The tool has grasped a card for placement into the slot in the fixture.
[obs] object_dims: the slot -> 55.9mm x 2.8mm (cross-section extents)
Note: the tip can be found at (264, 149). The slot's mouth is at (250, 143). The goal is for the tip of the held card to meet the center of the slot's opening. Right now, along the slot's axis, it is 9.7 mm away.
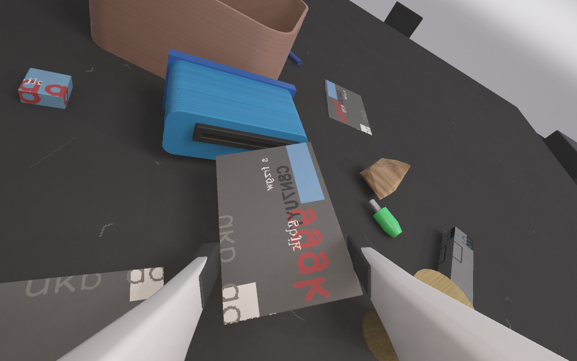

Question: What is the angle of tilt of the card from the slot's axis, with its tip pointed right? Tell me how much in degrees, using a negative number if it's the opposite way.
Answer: 1
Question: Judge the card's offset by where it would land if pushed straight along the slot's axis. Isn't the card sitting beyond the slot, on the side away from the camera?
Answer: No
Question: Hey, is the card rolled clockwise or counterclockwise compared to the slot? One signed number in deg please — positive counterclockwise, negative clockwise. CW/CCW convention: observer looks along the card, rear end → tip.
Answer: 26
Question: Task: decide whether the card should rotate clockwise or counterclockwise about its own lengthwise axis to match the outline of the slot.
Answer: clockwise
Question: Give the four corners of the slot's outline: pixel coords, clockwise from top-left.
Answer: (202, 133), (292, 148), (291, 152), (201, 137)
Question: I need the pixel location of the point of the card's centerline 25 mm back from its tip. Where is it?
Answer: (270, 183)
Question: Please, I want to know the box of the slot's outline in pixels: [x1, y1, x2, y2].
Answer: [201, 133, 292, 152]
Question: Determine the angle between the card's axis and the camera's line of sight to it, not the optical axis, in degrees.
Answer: 46
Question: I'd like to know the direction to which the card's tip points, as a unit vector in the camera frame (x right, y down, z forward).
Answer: [-0.19, -0.78, 0.60]
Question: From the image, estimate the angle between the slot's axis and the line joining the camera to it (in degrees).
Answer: 44
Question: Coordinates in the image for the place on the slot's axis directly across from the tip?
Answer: (252, 155)
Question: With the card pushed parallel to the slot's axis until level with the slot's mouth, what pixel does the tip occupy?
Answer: (261, 137)
